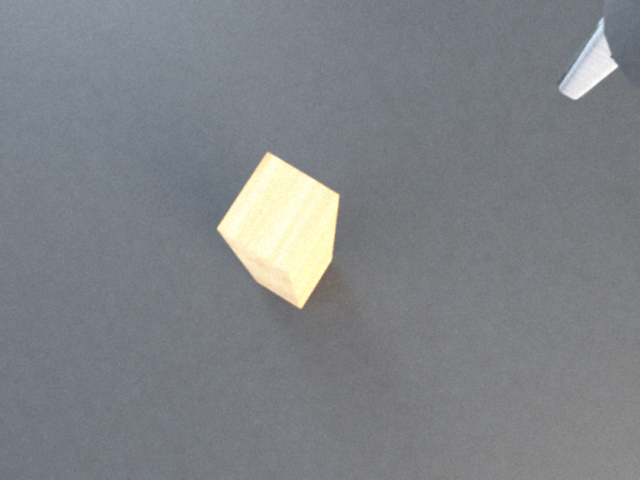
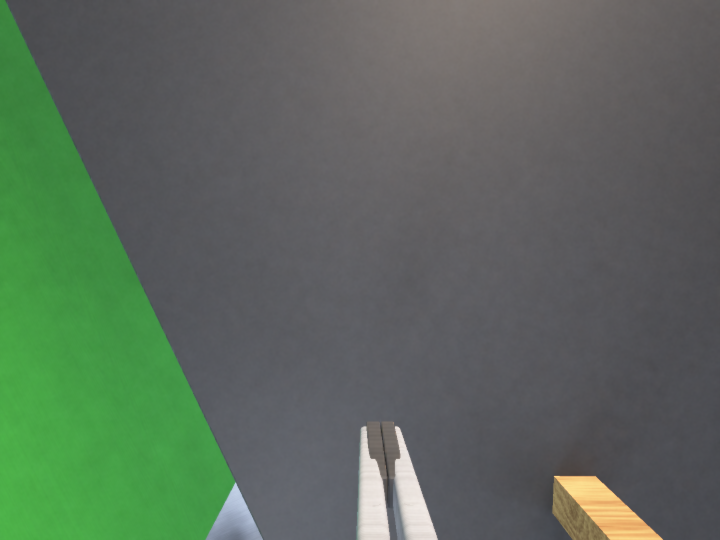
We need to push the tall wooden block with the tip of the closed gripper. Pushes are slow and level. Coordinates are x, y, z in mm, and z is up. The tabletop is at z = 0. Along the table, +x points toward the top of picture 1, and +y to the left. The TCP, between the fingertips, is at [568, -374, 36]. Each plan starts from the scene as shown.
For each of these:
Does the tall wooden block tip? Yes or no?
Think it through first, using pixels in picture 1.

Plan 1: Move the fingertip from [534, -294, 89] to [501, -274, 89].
Center of mass: [288, 248]
Path: [359, 118] to [281, 240]
The push is 89 mm up, and the edge of the base is 11 mm past the center of mass.
Tipping takes table friction over about 0.1, and most tables have more.
Answer: Yes

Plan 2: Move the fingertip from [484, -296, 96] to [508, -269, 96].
Center of mass: [288, 248]
Path: [369, 300] to [262, 204]
The push is 96 mm up, and the edge of the base is 10 mm past the center of mass.
Tipping takes table friction over about 0.1, and most tables have more.
Answer: Yes
